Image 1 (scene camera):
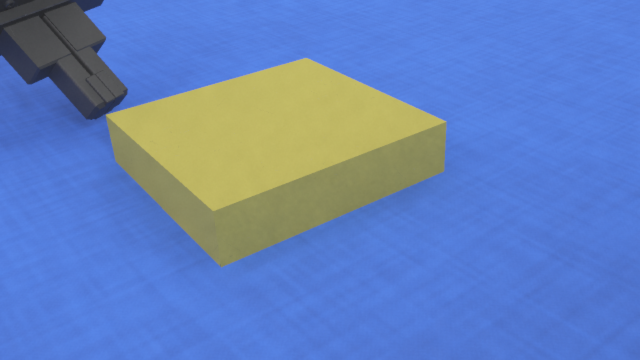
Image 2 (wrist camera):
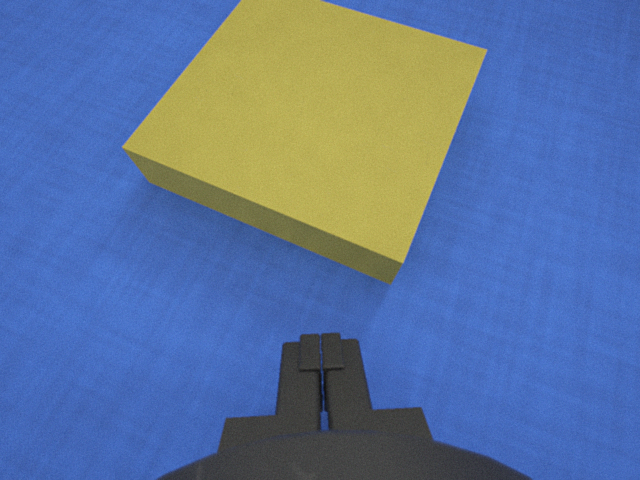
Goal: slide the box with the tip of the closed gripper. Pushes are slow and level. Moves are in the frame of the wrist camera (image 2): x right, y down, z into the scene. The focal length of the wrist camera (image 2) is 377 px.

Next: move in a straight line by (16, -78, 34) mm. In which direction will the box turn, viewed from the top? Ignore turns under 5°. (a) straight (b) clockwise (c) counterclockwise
c

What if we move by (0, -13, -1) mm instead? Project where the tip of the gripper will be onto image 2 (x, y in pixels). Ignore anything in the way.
(321, 312)
